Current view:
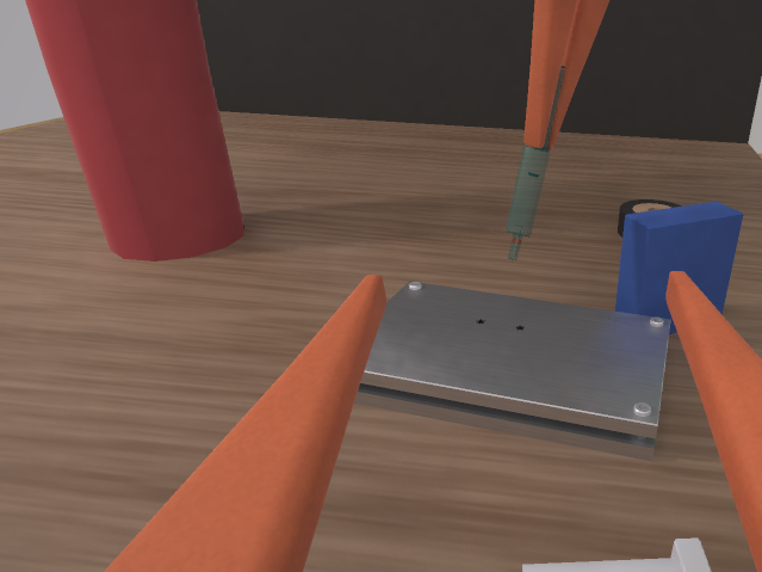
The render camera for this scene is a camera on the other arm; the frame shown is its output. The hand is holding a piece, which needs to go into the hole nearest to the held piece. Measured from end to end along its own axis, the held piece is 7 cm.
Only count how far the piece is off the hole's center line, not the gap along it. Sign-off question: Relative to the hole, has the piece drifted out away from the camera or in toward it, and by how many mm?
Out away from the camera, 3 mm
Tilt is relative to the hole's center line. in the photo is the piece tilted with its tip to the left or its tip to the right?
left
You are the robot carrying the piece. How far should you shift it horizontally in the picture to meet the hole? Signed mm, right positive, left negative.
+3 mm
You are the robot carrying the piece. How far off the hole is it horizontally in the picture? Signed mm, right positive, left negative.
-3 mm
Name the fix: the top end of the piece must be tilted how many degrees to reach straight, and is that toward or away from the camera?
18 degrees toward the camera
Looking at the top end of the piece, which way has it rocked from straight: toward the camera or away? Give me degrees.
Away from the camera, 18°
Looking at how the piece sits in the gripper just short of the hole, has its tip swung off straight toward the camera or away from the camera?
Its tip has swung 18° toward the camera.
